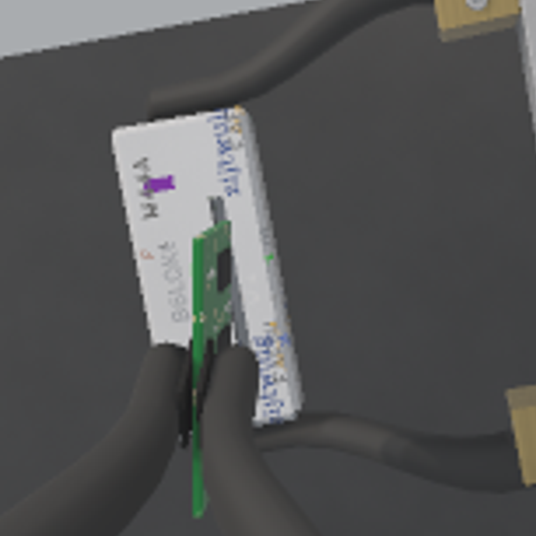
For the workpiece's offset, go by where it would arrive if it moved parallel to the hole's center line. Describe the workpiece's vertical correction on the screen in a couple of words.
Move it up
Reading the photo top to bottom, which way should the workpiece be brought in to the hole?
Toward the top
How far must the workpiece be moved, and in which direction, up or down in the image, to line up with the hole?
3.8 mm up
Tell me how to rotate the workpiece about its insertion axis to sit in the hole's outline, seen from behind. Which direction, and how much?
Counterclockwise, 11 degrees
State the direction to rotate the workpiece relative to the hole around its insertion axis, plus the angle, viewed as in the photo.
counterclockwise, 11°
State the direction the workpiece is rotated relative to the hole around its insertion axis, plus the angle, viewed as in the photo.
clockwise, 11°
